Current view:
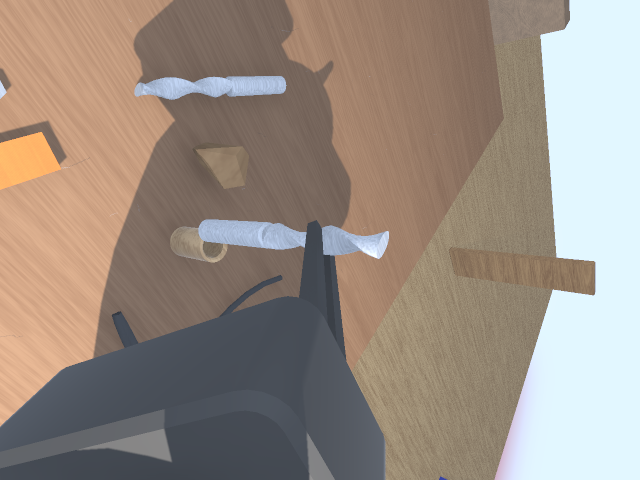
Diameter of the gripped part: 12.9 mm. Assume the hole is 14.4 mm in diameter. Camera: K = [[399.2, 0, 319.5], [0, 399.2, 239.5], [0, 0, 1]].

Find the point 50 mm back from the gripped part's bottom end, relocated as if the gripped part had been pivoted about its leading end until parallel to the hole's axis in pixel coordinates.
[265, 237]

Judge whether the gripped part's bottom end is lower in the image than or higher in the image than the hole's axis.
Higher

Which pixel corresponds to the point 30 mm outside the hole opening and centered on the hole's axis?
[245, 251]

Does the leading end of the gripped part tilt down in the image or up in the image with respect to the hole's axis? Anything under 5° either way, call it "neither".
neither

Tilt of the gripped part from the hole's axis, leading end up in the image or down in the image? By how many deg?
Down, 1°

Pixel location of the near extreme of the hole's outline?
[204, 245]

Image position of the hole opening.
[214, 246]

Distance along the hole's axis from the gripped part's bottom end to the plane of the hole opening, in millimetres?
8.8 mm

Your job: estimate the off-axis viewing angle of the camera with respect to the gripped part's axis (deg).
35°

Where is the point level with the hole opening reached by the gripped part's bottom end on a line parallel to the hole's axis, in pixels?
[198, 229]

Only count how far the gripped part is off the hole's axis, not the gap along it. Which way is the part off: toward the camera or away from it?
Toward the camera, 12.8 mm.

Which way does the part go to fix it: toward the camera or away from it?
Away from the camera, 12.8 mm.

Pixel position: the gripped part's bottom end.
[206, 230]

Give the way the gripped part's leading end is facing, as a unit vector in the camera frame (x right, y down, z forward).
[-0.77, -0.06, 0.63]

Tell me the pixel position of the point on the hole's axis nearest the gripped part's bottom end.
[222, 247]
